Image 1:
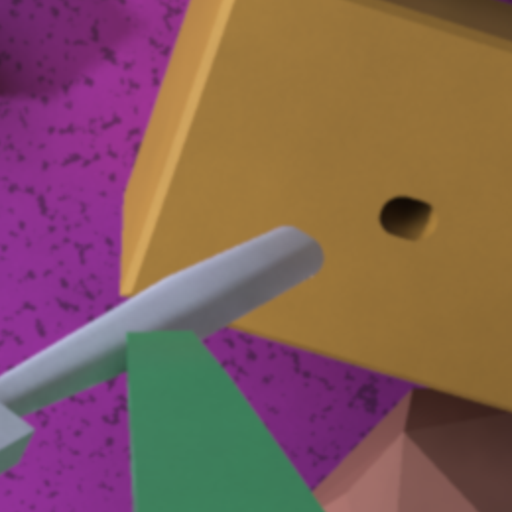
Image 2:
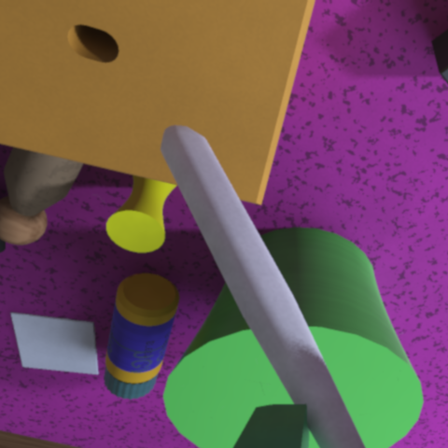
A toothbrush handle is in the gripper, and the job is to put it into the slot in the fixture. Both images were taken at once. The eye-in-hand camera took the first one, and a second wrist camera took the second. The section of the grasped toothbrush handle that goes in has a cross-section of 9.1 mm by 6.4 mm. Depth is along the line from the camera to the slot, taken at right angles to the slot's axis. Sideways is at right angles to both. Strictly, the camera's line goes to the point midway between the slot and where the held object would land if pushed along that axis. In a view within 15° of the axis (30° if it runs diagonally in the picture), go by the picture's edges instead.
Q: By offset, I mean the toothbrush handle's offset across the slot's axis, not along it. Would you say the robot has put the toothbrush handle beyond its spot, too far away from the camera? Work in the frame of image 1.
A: No
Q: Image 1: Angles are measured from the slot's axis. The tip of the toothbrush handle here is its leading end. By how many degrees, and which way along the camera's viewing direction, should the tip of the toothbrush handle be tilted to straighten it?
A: 21° toward the camera
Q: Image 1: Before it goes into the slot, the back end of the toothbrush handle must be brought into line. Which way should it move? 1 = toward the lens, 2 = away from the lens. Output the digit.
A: 2
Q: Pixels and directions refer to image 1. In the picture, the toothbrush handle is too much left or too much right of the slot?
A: Too much left
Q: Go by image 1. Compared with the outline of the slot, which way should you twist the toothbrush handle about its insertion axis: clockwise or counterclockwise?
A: Twist it counterclockwise.
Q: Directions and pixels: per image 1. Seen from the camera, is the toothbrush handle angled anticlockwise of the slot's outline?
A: No
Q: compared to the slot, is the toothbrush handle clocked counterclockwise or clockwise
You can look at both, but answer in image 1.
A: clockwise
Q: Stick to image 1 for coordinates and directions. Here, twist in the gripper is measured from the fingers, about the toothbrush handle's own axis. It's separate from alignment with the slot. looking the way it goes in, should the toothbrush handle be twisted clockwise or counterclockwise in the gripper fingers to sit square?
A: counterclockwise
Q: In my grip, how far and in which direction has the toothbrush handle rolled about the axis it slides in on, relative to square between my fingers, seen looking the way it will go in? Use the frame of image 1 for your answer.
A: 29° clockwise
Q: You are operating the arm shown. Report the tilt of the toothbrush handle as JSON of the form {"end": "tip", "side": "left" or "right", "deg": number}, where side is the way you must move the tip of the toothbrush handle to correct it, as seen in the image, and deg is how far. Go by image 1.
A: {"end": "tip", "side": "left", "deg": 19}
